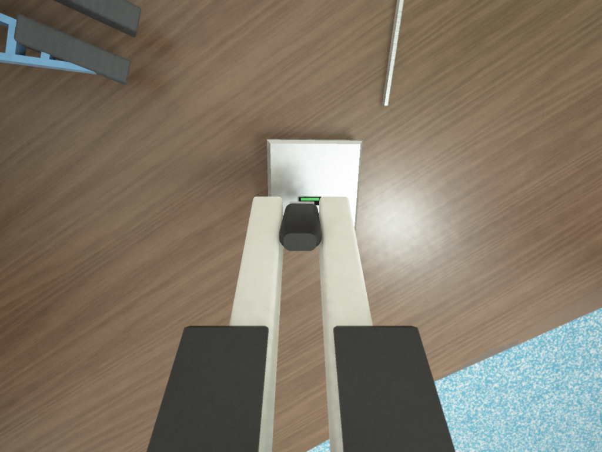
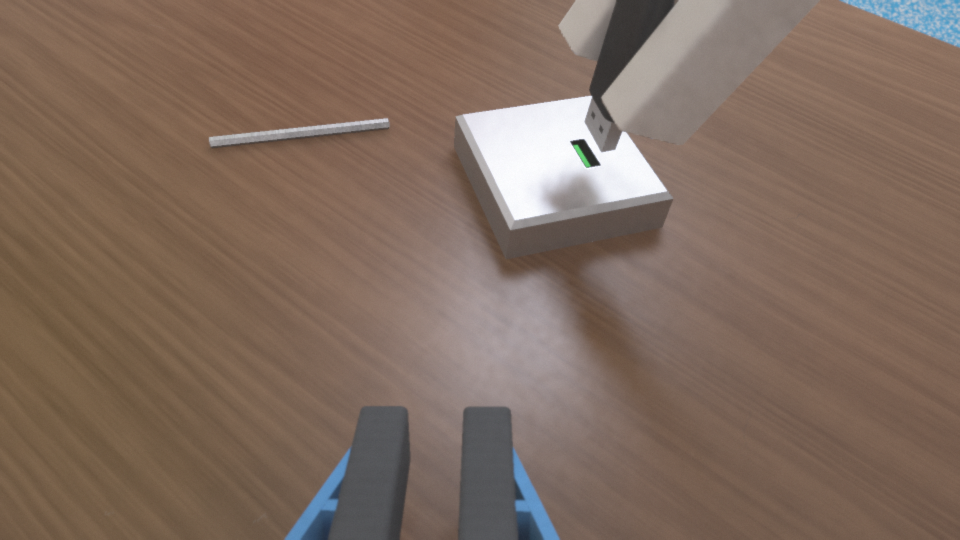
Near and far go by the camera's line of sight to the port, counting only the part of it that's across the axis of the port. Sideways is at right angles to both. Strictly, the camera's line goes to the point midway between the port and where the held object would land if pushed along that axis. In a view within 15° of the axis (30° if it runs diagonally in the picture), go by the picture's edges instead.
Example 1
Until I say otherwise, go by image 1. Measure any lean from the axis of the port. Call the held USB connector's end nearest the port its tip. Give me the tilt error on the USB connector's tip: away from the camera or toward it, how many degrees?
Away from the camera, 3°

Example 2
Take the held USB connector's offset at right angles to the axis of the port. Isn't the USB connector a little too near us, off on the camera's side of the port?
Yes

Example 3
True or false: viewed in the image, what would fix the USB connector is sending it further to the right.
True

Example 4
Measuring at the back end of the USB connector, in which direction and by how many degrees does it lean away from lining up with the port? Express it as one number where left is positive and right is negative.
+6°

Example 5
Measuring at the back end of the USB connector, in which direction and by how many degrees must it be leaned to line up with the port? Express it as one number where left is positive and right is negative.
-6°

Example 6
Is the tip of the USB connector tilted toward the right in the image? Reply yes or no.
yes
